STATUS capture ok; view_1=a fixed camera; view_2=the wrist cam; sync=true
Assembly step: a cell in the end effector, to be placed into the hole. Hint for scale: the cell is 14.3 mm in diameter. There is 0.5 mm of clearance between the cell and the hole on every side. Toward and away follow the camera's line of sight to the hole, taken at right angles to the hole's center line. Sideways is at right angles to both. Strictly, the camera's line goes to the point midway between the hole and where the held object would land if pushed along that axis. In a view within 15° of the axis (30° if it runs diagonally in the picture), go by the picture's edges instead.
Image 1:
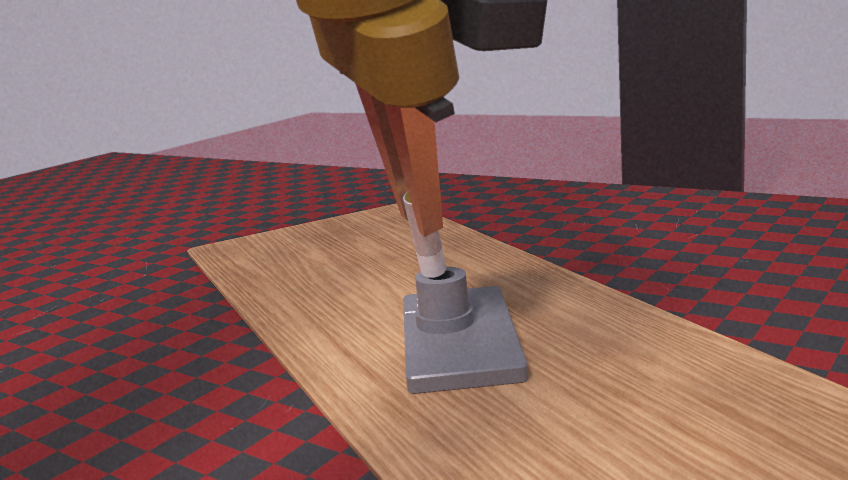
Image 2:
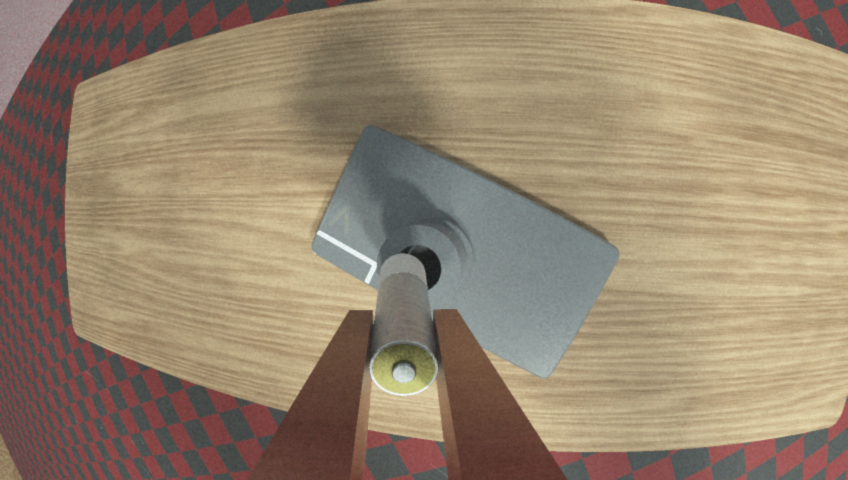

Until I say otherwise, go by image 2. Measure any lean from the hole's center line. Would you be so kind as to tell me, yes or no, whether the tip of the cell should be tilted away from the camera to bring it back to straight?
No

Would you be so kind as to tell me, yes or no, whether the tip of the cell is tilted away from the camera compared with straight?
Yes

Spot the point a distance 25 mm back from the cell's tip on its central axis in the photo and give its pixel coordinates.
(403, 312)

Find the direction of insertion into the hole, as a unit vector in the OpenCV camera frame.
[0.23, -0.06, 0.97]

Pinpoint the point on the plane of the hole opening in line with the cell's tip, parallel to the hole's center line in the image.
(404, 273)

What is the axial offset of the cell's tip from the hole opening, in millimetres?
2

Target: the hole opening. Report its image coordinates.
(417, 268)

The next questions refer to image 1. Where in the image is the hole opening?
(440, 275)

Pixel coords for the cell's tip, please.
(433, 269)

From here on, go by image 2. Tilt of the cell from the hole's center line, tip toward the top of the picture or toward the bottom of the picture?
up

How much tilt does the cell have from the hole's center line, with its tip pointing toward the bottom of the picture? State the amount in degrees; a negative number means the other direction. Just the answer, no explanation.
-20

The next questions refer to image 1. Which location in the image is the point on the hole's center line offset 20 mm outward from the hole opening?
(437, 240)

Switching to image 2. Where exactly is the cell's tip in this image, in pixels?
(402, 274)

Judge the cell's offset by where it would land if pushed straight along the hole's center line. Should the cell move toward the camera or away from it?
toward

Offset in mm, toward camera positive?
-5 mm

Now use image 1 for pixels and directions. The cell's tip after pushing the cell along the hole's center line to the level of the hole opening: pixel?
(434, 273)

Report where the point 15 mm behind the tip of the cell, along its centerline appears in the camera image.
(428, 248)

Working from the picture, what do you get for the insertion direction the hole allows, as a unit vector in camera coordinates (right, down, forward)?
[0.10, 0.95, 0.29]

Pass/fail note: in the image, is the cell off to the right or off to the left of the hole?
Off to the left

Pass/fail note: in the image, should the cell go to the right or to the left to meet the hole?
To the right

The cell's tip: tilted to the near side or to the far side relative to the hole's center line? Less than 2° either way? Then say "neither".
far side
